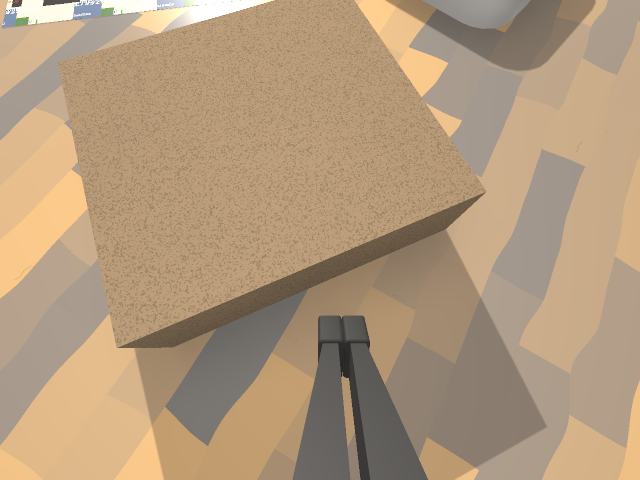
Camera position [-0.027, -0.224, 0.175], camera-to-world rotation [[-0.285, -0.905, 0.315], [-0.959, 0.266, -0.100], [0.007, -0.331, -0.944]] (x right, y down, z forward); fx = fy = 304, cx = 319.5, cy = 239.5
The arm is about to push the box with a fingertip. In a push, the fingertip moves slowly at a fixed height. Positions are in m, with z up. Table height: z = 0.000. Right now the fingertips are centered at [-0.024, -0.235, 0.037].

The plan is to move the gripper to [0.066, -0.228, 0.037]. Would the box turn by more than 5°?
No

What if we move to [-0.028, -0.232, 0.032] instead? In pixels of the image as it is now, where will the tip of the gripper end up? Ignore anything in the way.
[336, 344]

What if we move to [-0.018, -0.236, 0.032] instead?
[338, 319]

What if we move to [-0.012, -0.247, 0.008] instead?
[350, 305]

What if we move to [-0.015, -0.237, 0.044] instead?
[339, 308]

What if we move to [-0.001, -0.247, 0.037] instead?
[349, 274]
